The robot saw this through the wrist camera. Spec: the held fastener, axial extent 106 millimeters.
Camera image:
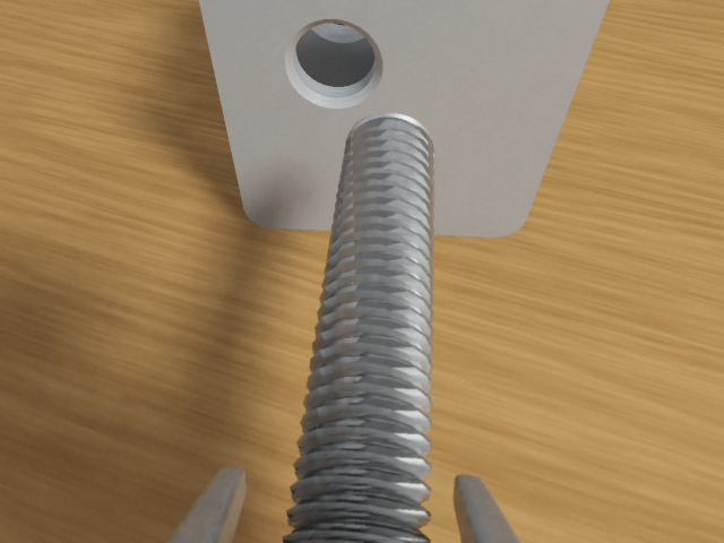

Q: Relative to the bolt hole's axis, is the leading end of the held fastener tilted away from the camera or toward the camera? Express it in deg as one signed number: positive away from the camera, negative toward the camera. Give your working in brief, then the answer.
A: If it were straight, the held fastener would be seen about 39° from end-on
It's seen about 40° from end-on
Its tail end leans 40 - 39 = 1° away from the camera, so its leading end points toward the camera
Answer: -1
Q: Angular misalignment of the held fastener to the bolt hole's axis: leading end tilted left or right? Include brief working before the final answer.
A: Leading end at [389, 146]
50 mm back along its center line: [373, 345]
If it were straight, that would be at [388, 344]
The difference has a component of 15.0 px left
At about 6.07 px/mm, that's 15.0 / 6.07 = 2.5 mm
Its tail end leans asin(2.5 / 50) = 3° that way, so its leading end points right
Answer: Right
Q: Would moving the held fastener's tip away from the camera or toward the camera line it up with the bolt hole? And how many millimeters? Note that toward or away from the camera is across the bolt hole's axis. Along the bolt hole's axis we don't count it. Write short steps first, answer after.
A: Leading end at [389, 146], bolt hole at [333, 67]
Gap along the axis ≈ 32.1 mm
Pushed straight in, it lands at [390, 65]
Its miss has a component of 5.7 px toward the camera
Scale that way ≈ 3.53 px/mm
Offset = 5.7 / 3.53 = 1.6 mm
Answer: Away, 1.6 mm
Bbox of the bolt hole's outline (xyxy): [292, 27, 375, 102]
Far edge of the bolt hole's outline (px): [333, 102]
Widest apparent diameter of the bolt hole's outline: 83 px
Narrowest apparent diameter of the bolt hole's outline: 74 px
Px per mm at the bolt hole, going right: 3.9
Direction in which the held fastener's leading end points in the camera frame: [0.09, -0.79, 0.60]
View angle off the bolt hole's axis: 32 degrees
